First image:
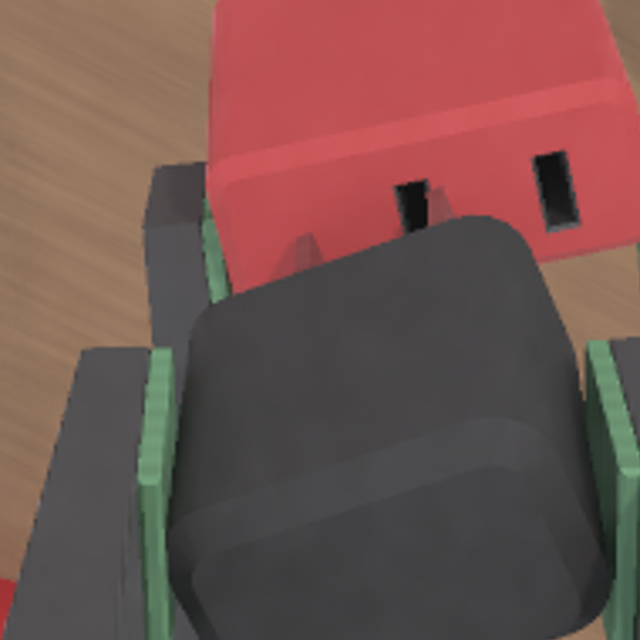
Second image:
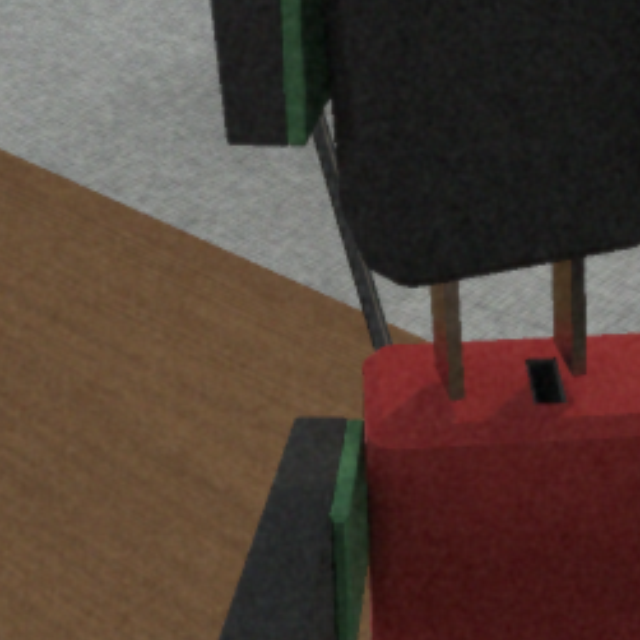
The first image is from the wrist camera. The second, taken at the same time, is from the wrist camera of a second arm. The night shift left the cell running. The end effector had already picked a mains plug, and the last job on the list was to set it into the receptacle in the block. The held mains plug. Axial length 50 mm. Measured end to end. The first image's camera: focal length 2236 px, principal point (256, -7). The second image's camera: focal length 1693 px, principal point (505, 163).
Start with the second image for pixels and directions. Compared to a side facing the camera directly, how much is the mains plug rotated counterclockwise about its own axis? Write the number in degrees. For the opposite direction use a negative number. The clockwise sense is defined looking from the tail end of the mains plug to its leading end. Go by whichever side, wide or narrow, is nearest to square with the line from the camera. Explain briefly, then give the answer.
Across its leading end, its midline runs from (442, 386) to (577, 360)
Square to the camera, that would run from (440, 376) to (580, 370)
So it's rolled about 15° counterclockwise
Answer: 15

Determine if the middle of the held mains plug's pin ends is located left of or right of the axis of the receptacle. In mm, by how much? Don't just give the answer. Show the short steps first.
Leading end at (510, 373), receptacle at (606, 377)
Gap along the axis ≈ 1.3 mm
Pushed straight in, it lands at (510, 383)
Its miss has a component of 96.1 px left
Scale that way ≈ 9.81 px/mm
Offset = 96.1 / 9.81 = 9.8 mm
Answer: 9.8 mm left

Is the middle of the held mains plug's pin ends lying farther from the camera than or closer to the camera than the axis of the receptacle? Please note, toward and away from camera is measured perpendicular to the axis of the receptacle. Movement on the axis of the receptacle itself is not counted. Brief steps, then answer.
The second image: leading end at (510, 373), receptacle at (606, 377)
The first image: leading end at (381, 237), receptacle at (487, 206)
Let g be the gap along the axis, d the offset away from the second image's camera, and s the offset to the right in the second image
s ≈ -9.8 mm
In the second image it looks -0.1 mm out along the axis: 0.82 g + 0.57 d + 0.02 s = -0.1
In the first image it looks 1.0 mm out along the axis: 0.48 g - 0.87 d + 0.13 s = 1.0
Solving: g = 1.4 mm, d = -1.8 mm
Answer: Closer

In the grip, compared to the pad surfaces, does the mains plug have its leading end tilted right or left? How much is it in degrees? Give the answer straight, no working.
2° right

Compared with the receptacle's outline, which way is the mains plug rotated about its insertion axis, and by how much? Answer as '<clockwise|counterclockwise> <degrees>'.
counterclockwise 10

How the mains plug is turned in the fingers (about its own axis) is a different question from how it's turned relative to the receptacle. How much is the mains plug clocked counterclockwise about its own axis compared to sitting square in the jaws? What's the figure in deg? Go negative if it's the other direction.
22

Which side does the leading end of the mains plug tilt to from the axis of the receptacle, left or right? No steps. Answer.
Right

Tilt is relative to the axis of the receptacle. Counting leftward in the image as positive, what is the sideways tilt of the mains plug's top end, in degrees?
3°
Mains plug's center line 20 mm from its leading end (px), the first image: (383, 359)
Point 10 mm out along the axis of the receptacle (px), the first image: (498, 261)
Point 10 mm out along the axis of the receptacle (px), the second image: (611, 294)
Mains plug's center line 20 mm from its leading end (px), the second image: (503, 201)
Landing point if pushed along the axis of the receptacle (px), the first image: (380, 230)

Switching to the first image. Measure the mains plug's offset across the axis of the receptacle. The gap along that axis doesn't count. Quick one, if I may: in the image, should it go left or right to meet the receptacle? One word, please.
right

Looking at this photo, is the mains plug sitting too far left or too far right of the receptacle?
It's sitting too far left.
